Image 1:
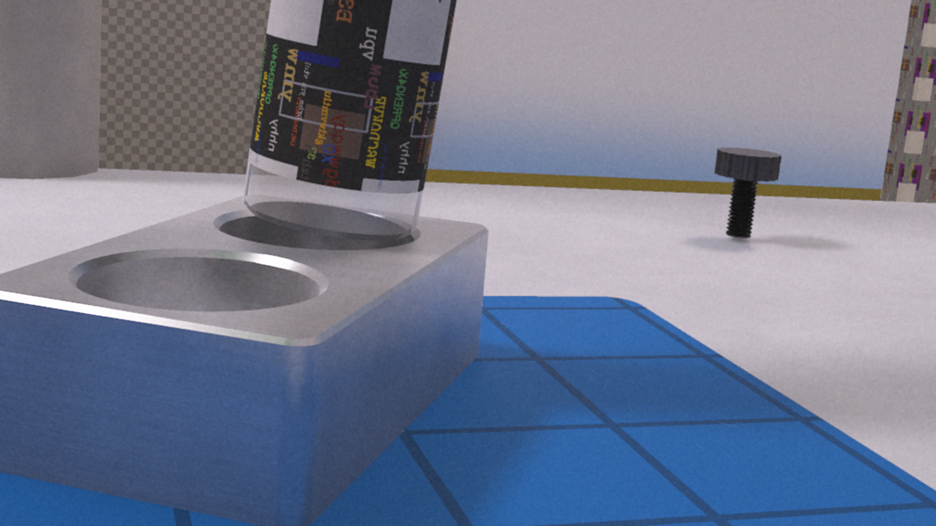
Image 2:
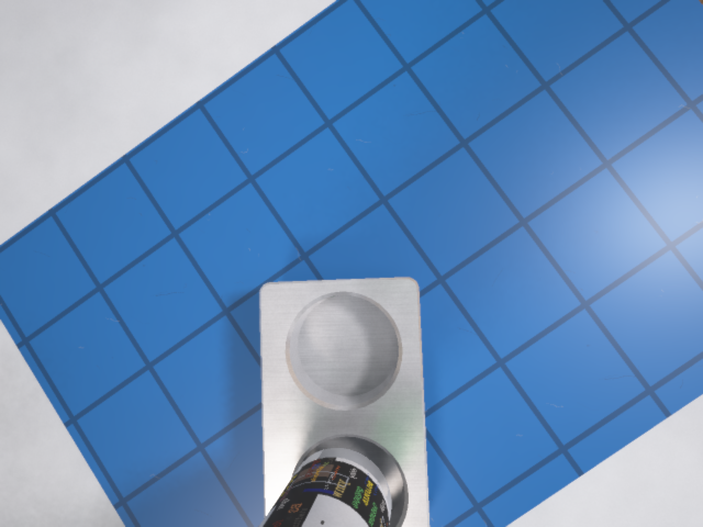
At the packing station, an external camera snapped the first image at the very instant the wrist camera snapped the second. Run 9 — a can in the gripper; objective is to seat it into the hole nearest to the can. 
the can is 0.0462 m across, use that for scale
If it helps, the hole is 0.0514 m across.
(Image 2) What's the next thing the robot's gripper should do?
Swing the can's back end 4° right and 4° to the near side, pivoting on its leading end. Shift the can 3.0 mm right. Then push it straight in.
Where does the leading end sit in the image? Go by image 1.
x=329, y=220
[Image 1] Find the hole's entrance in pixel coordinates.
x=318, y=226
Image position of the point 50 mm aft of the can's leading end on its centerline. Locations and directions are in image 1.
x=359, y=30
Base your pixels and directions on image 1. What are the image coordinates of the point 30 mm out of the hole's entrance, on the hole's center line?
x=324, y=114
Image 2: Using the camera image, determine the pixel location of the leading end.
x=340, y=497
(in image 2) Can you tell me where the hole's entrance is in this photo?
x=348, y=495
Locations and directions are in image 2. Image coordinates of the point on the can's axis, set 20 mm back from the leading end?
x=331, y=521
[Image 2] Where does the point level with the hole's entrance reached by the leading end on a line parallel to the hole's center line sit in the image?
x=341, y=495
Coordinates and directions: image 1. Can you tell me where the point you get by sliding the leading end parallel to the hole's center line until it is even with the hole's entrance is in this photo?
x=328, y=228
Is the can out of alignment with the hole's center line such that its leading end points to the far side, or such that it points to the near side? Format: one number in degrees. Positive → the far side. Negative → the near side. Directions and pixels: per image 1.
0
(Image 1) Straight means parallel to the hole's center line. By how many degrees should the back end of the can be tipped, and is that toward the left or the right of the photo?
6°, toward the left.
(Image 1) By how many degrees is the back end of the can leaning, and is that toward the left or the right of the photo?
6°, toward the right.
